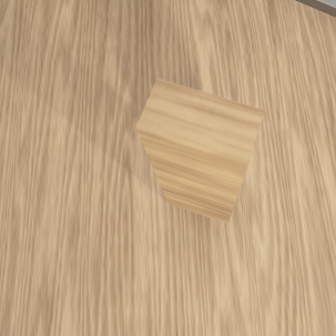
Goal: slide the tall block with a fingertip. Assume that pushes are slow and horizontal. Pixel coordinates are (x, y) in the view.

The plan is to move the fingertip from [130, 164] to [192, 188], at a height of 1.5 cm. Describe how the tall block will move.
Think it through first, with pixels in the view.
In the view, it goes mostly right.
The center of mass is at [202, 170]. Projected to the push's height, it's at [202, 192].
The push's line passes through the center of mass.
Pushing right, through the center of mass, slides it with almost no turn.
Answer: It slides along with almost no turn.
